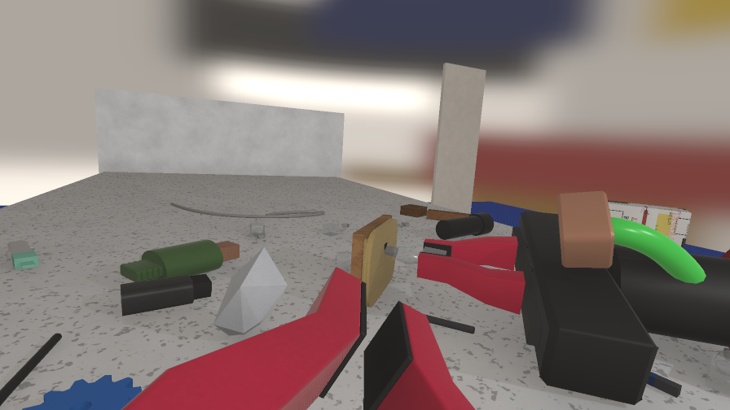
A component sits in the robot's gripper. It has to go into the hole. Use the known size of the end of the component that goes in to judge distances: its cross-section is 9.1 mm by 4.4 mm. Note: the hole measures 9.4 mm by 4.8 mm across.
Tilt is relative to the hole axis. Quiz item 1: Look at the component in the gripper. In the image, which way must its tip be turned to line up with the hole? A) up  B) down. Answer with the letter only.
B
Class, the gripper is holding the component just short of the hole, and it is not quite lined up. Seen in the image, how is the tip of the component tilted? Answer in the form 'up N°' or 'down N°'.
up 4°
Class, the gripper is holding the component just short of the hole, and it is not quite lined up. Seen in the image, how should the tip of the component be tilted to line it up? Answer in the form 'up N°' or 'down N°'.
down 4°
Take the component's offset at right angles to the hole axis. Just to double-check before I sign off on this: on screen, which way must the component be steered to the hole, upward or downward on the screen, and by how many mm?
Upward, 3 mm
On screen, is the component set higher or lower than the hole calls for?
lower
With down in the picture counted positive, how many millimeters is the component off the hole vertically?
3 mm
